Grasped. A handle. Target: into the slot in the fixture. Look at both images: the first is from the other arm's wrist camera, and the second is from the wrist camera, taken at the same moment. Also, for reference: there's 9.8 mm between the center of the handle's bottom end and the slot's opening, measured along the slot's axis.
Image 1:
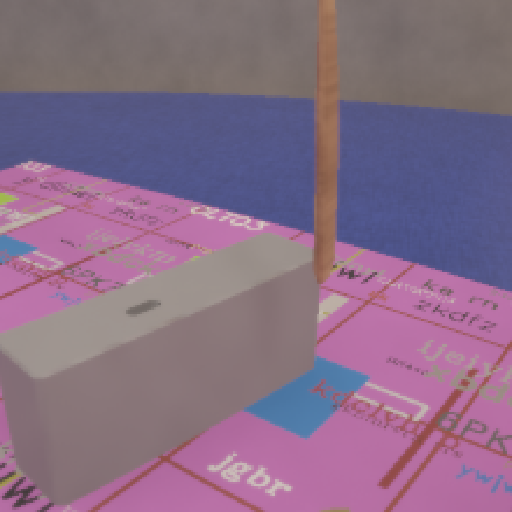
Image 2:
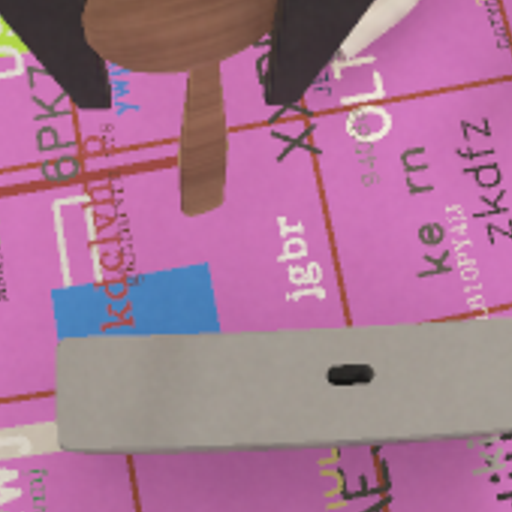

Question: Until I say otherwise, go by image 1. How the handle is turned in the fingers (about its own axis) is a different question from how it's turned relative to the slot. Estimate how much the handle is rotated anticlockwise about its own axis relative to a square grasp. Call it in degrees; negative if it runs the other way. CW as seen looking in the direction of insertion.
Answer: 17
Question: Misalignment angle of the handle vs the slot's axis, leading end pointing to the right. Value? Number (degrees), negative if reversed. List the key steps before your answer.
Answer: Leading end at [323, 279]
50 mm back along its center line: [327, 60]
If it were straight, that would be at [332, 58]
The difference has a component of 6.5 px to the left
At about 4.83 px/mm, that's 6.5 / 4.83 = 1.3 mm
Its rear end leans asin(1.3 / 50) = 1° that way, so its leading end points to the right
=> 1
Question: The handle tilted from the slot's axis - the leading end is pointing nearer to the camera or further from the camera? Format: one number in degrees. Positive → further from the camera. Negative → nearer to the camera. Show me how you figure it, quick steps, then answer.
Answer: If it were straight, the handle would be seen about 64° from end-on
It's seen about 62° from end-on
Its rear end leans 64 - 62 = 2° nearer to the camera, so its leading end points further from the camera
=> 2
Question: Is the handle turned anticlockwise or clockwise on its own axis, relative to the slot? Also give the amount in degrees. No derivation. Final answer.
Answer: 17° anticlockwise
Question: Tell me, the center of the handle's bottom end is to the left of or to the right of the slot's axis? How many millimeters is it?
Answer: 42.4 mm right
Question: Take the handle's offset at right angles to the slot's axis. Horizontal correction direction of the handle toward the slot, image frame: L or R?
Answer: L
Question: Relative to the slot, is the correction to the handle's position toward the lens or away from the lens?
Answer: Away from the lens
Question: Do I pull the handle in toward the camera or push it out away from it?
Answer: Push it out away from the camera, 4.1 mm.
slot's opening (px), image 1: [143, 307]
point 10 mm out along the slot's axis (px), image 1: [141, 270]
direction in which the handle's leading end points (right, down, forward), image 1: [0.07, 0.88, 0.46]
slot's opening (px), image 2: [350, 374]
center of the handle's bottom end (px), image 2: [202, 208]
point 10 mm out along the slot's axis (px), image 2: [355, 370]
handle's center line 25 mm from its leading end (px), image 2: [202, 175]
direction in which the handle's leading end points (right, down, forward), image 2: [0.01, 0.33, 0.94]
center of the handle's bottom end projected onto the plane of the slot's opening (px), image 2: [204, 219]
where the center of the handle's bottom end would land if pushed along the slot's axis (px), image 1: [320, 316]
